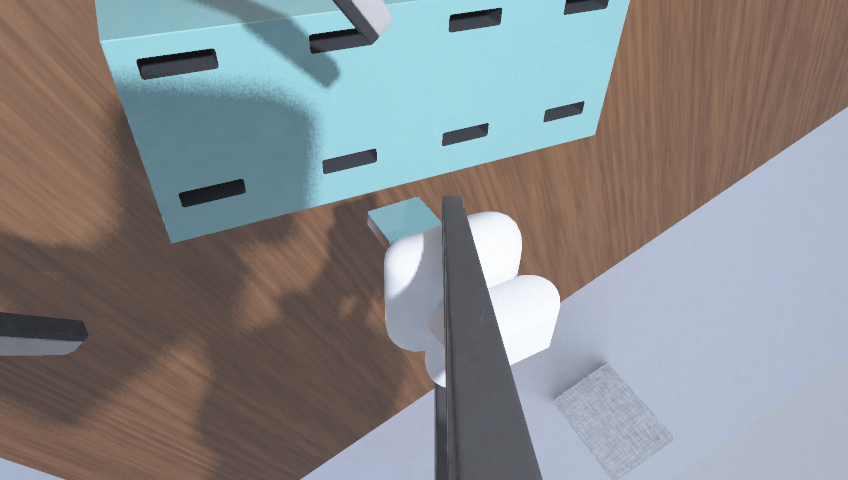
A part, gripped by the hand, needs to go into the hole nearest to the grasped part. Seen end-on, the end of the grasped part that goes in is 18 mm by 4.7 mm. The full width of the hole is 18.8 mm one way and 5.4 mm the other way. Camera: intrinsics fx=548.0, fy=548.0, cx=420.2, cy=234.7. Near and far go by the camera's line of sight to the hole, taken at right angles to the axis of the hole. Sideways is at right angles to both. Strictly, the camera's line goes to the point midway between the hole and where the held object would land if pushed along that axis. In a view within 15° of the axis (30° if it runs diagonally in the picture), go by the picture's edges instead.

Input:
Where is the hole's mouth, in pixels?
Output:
[350, 161]

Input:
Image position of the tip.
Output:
[392, 209]

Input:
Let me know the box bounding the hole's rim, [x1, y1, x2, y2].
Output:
[321, 148, 377, 174]

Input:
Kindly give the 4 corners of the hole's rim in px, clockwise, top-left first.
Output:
[321, 160], [376, 148], [377, 162], [323, 174]

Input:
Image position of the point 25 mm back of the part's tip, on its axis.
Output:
[432, 258]

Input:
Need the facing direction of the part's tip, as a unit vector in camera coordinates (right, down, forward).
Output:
[-0.48, -0.57, 0.66]

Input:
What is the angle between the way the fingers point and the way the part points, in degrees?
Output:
27 deg

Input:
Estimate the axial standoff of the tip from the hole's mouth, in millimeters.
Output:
22.7 mm

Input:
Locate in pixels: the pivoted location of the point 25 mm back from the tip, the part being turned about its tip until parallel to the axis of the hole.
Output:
[429, 259]

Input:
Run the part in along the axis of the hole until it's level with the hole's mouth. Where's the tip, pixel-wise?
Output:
[365, 172]

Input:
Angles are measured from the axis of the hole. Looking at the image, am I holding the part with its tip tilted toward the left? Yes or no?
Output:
Yes

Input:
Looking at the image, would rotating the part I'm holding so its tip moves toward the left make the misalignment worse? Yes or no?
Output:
Yes

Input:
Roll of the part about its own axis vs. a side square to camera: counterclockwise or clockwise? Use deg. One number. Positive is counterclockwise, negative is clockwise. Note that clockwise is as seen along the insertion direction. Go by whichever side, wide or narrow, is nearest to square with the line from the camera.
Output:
-30

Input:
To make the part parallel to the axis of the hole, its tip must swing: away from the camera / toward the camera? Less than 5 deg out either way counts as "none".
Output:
none

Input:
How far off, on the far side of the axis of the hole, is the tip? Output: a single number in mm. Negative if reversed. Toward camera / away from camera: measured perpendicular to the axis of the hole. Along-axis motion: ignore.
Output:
7.4

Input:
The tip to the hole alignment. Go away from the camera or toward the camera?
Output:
toward

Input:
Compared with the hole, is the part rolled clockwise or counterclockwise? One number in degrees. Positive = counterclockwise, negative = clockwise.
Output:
0

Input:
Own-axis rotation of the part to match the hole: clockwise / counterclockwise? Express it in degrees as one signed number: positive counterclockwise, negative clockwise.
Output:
0

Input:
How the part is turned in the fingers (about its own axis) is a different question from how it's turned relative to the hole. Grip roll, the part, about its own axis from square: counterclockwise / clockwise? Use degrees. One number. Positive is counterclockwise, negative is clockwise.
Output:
0
